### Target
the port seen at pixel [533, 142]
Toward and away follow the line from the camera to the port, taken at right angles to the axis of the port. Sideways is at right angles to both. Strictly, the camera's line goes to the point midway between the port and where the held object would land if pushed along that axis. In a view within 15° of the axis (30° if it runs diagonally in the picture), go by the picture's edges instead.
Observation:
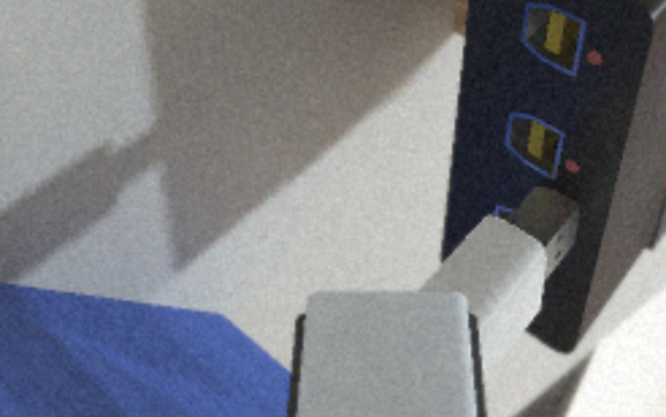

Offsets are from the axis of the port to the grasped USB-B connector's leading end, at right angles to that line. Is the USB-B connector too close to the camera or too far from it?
Too far
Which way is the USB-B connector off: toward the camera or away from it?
Away from the camera, 6.3 mm.
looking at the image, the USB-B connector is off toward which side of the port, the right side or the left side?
the right side
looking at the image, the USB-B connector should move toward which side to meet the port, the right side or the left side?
the left side
